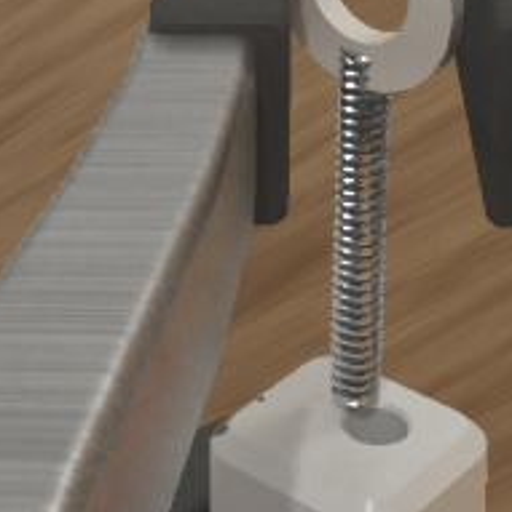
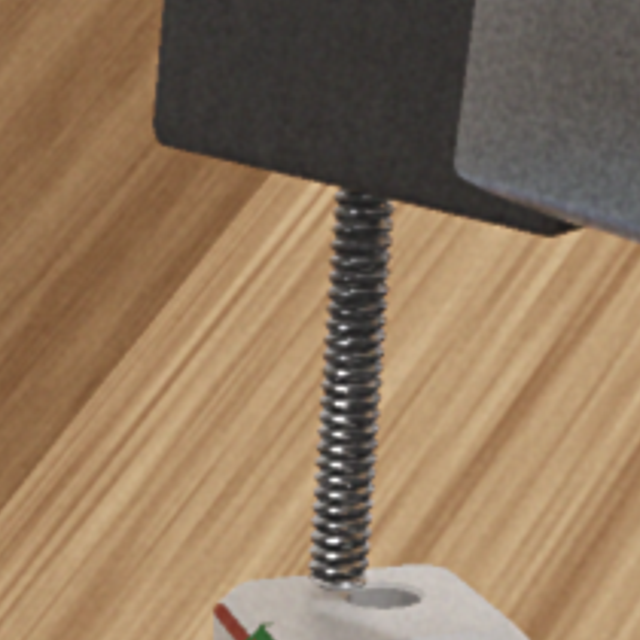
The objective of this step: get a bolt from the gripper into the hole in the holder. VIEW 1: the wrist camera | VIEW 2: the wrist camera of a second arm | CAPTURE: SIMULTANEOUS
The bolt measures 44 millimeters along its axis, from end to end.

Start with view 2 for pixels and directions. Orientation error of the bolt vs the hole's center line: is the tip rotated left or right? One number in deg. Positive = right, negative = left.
-4
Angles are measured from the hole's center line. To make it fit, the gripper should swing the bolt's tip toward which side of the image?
Right
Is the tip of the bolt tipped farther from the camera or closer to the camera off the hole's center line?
farther
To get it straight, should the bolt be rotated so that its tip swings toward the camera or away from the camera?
Toward the camera
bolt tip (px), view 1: (354,393)
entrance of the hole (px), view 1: (376,423)
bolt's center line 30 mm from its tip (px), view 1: (365,46)
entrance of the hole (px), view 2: (382,594)
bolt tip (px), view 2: (337,581)
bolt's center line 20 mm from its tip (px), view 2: (359,278)
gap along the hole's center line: 0.9 mm
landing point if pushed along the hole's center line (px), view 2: (337,594)
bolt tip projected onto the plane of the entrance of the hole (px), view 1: (354,403)
